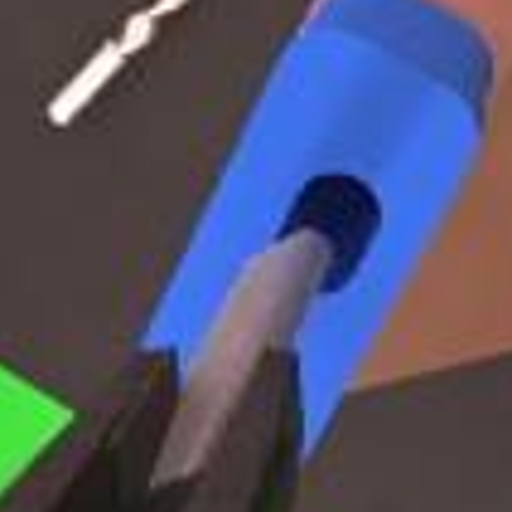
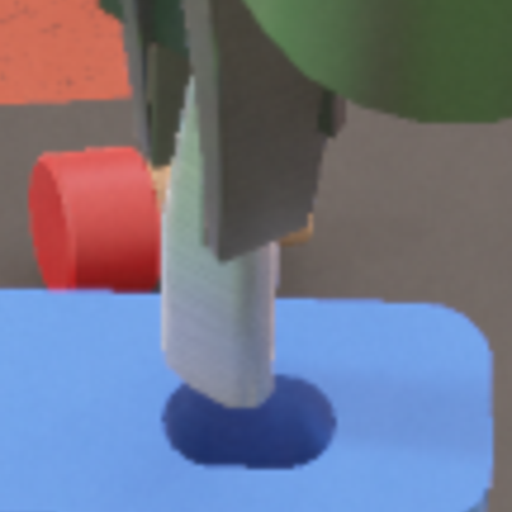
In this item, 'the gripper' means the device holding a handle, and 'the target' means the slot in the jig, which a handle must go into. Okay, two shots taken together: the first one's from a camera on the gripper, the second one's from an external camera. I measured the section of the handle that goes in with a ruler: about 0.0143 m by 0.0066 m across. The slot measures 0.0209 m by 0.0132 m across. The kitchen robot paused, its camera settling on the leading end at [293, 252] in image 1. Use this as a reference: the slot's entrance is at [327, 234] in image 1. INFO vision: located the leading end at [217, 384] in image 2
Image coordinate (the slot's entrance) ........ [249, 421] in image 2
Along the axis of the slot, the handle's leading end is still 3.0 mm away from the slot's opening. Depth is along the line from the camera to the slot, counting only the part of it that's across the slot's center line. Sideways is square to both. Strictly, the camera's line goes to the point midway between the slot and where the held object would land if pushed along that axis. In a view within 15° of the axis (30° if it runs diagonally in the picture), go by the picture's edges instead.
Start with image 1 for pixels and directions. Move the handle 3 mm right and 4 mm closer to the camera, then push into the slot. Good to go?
No. Turn the handle 31° counterclockwise, as seen from its rear end. Then make that move, and slide it straight in.
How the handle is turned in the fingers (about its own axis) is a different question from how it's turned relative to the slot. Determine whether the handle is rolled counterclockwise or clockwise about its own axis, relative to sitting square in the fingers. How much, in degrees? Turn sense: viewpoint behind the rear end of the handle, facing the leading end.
Counterclockwise, 29°
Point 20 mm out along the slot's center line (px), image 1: [304, 285]
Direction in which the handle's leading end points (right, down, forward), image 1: [0.01, -0.45, 0.89]
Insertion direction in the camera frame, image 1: [0.01, -0.45, 0.89]
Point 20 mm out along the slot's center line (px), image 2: [251, 339]
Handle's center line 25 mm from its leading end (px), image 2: [218, 280]
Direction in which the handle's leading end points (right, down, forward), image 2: [-0.21, 0.46, 0.86]
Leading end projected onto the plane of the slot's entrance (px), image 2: [217, 396]
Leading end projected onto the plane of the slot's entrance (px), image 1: [296, 245]
